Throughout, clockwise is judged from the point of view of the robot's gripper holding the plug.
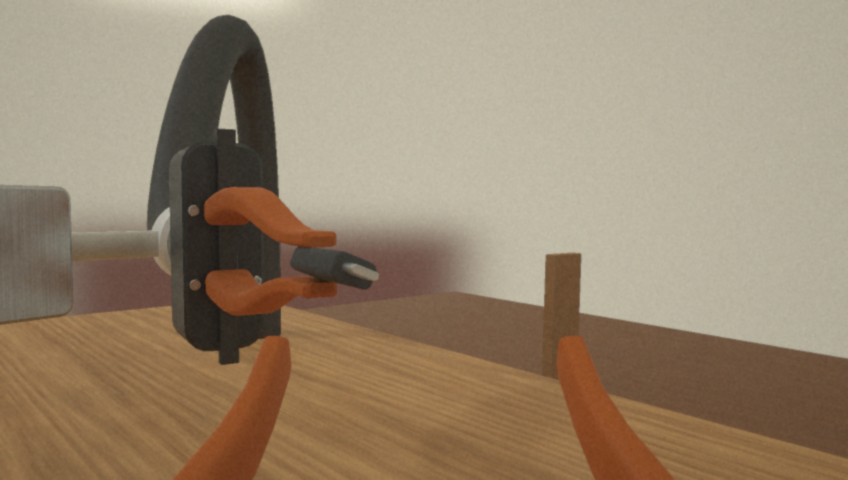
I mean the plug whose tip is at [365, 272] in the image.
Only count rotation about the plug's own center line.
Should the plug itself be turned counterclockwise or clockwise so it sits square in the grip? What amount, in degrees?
Clockwise, 23°
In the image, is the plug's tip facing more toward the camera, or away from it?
Toward
